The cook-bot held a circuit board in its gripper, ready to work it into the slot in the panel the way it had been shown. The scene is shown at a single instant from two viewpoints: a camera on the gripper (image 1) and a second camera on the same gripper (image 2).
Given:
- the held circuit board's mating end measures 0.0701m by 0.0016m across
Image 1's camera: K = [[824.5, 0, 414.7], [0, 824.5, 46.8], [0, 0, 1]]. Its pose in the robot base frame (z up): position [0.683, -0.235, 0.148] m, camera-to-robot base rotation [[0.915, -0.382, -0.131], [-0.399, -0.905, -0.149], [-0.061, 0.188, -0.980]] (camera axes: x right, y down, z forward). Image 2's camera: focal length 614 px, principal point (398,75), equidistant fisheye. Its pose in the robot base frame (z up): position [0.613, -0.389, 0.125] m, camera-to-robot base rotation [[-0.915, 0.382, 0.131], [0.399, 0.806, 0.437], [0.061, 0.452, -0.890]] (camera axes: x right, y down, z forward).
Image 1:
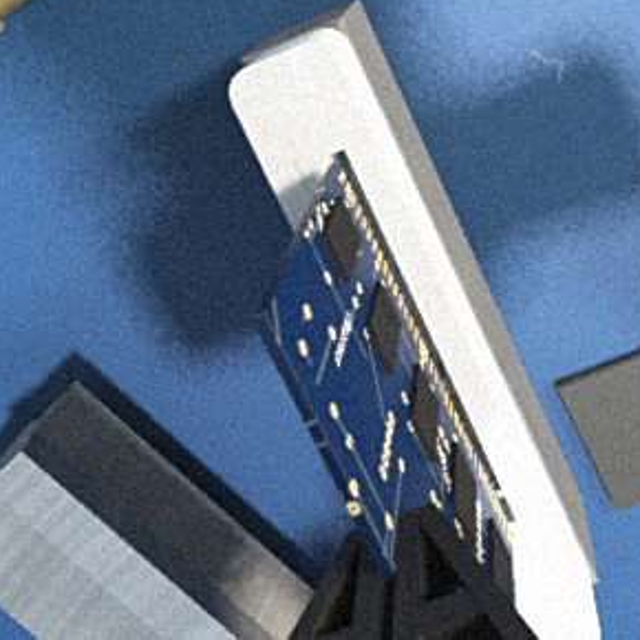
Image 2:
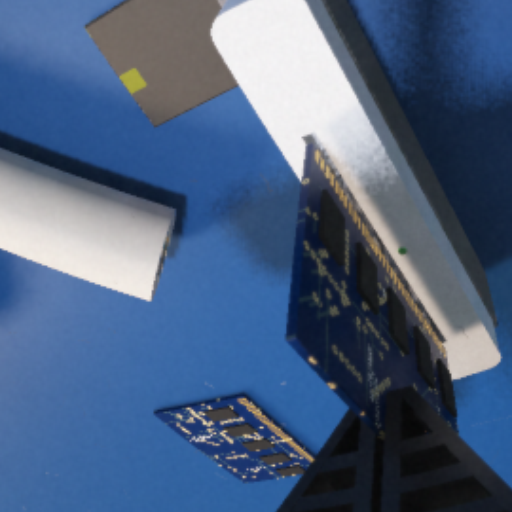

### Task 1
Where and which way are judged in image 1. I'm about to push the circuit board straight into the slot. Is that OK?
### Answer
Yes. It's lined up and straight, so slide it straight in.
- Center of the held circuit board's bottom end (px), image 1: (424,354)
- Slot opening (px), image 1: (426,345)
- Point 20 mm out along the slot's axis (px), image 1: (419,423)
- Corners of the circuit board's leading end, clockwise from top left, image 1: (333,171), (342,168), (509,524), (500,527)
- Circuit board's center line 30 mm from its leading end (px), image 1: (412,488)
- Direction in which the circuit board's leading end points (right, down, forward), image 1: [0.06, -0.19, 0.98]
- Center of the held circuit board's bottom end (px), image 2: (385,264)
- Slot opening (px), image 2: (384,256)
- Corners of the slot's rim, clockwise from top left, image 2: (301,137), (315,132), (447,341), (436,344)
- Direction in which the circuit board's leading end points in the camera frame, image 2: [-0.06, -0.45, 0.89]
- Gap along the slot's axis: 2.5 mm
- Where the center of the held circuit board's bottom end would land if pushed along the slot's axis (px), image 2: (385,256)
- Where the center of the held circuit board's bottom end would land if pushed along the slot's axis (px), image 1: (425,346)
